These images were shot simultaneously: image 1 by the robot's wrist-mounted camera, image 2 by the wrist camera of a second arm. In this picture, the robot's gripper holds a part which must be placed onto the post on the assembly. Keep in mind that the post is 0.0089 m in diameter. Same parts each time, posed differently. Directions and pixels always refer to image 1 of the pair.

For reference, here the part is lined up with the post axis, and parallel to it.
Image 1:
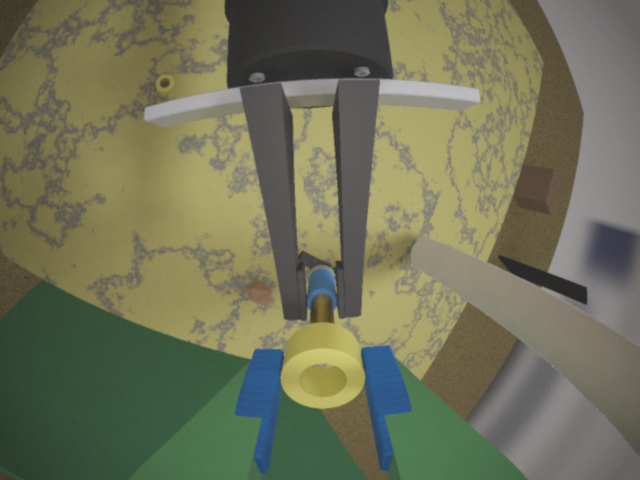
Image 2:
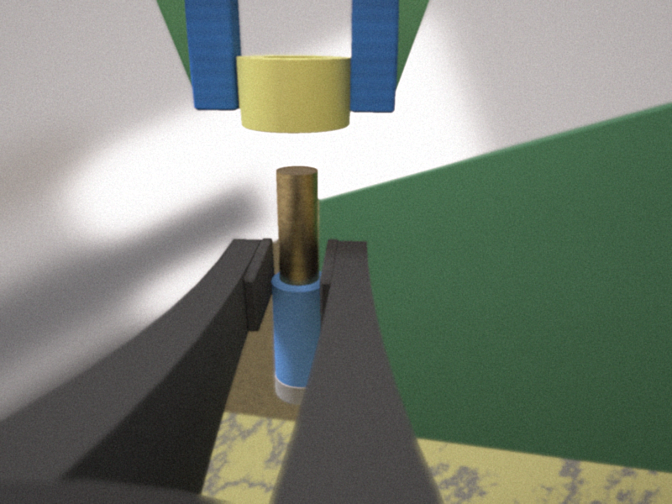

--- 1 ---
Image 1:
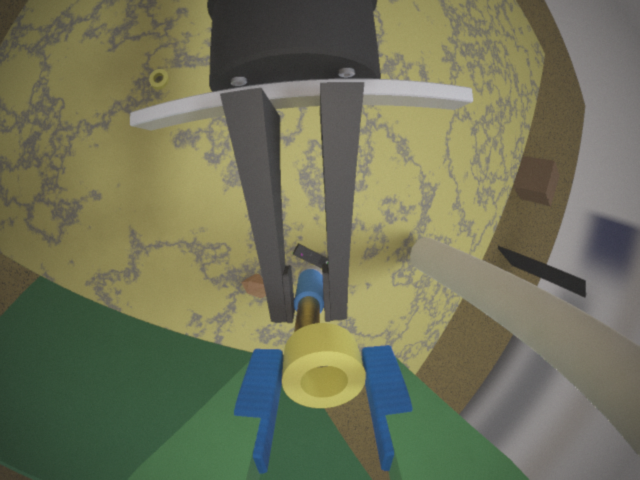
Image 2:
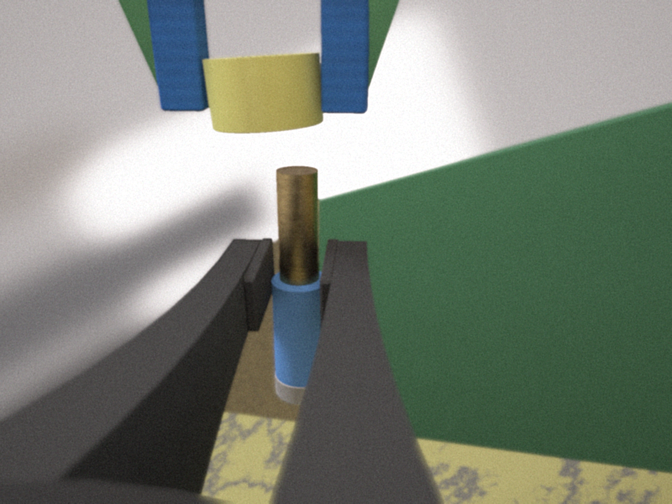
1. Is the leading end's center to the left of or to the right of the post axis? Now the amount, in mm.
4.7 mm right
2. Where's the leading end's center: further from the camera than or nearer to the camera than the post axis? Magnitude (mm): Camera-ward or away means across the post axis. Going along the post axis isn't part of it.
3.0 mm nearer
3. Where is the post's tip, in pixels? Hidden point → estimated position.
(306, 341)
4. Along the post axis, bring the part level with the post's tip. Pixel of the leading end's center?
(320, 334)
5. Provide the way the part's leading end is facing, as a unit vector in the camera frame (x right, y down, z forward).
[-0.06, -0.28, 0.96]

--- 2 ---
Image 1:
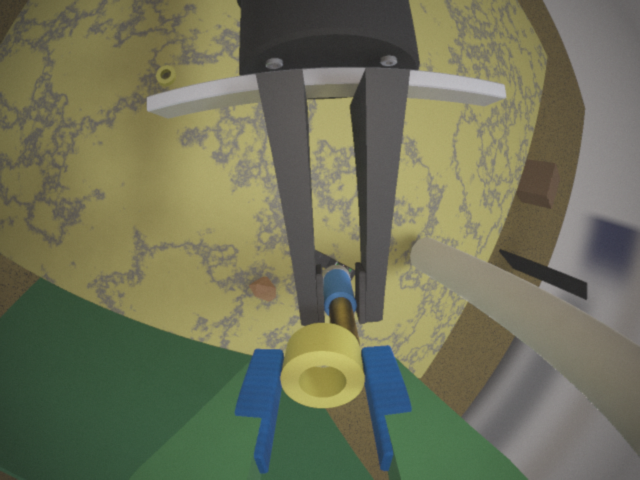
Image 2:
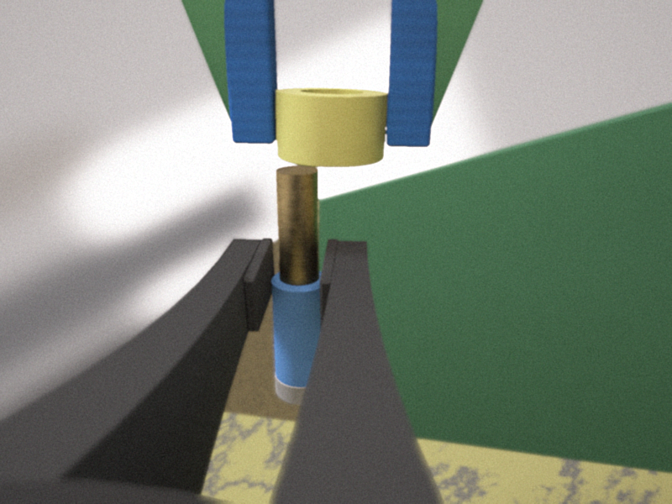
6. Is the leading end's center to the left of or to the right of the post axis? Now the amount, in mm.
6.9 mm left
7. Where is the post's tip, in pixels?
(345, 345)
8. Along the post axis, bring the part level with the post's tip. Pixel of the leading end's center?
(322, 346)
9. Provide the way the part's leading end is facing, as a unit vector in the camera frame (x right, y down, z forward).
[0.02, -0.28, 0.96]

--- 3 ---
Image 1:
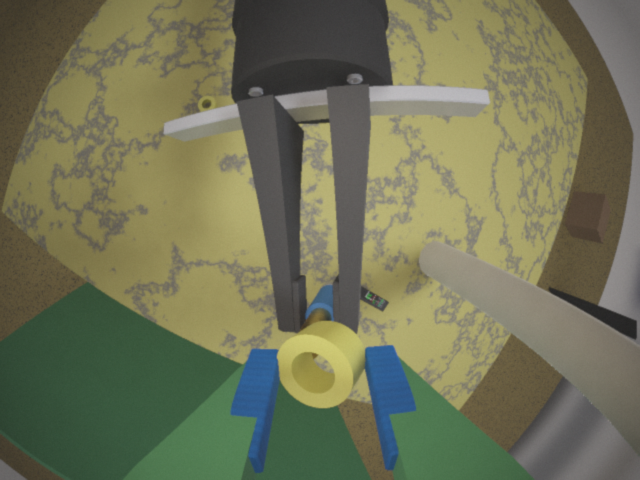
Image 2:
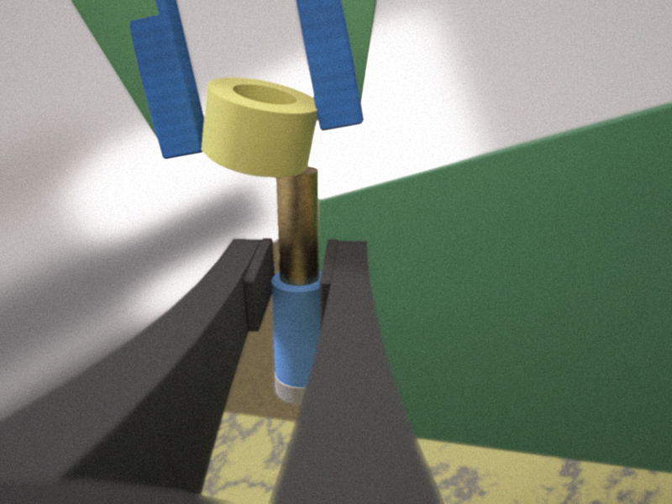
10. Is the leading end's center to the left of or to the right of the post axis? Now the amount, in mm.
7.8 mm right
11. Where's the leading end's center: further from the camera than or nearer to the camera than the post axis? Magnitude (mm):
3.0 mm nearer
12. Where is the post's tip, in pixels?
(305, 348)
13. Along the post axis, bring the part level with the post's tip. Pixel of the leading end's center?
(332, 350)
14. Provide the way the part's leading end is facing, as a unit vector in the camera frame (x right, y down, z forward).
[0.40, -0.02, 0.92]

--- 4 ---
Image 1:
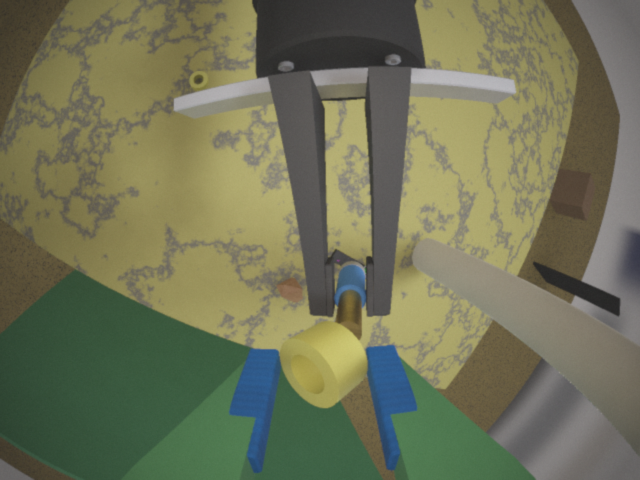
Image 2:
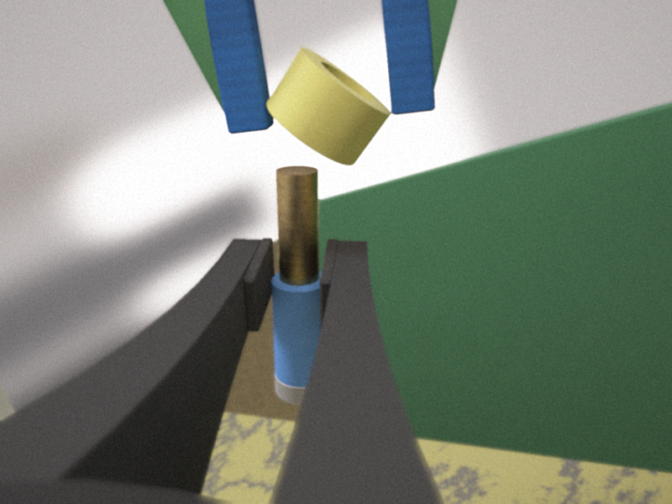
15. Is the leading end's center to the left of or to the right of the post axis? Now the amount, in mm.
2.4 mm left
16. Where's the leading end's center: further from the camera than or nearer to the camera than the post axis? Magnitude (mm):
3.2 mm further
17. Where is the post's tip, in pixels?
(347, 333)
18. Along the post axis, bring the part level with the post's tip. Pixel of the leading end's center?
(339, 341)
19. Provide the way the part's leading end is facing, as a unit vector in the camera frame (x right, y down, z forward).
[0.67, -0.17, 0.72]

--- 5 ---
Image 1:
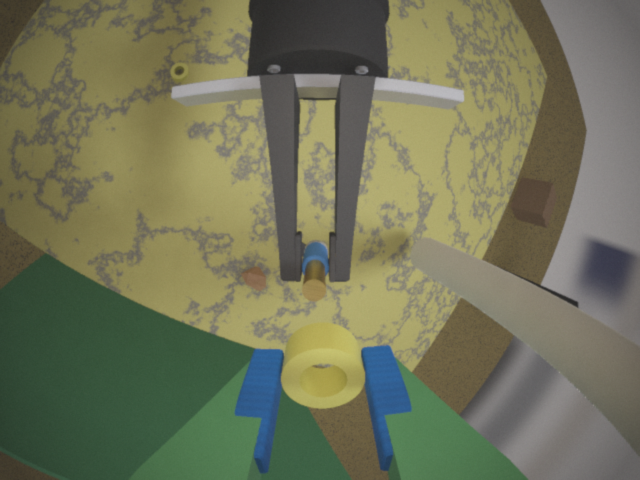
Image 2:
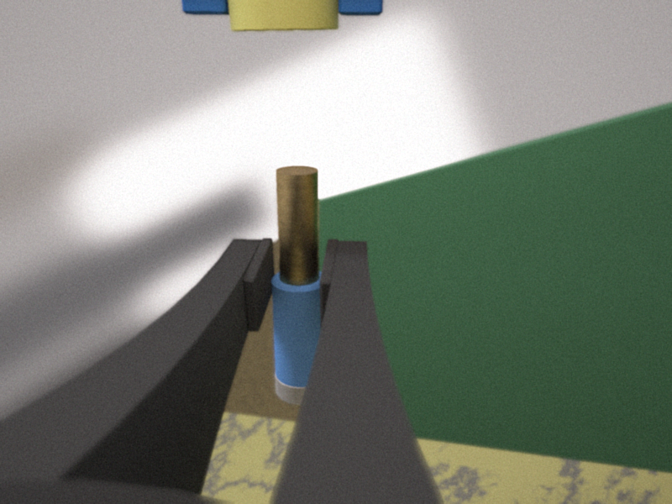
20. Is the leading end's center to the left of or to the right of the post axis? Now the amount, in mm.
3.0 mm right
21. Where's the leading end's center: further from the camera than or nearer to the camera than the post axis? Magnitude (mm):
8.6 mm further
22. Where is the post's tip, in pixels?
(314, 290)
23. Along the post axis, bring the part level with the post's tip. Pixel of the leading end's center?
(321, 311)
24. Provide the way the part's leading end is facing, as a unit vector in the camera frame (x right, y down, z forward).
[-0.02, -0.23, 0.97]
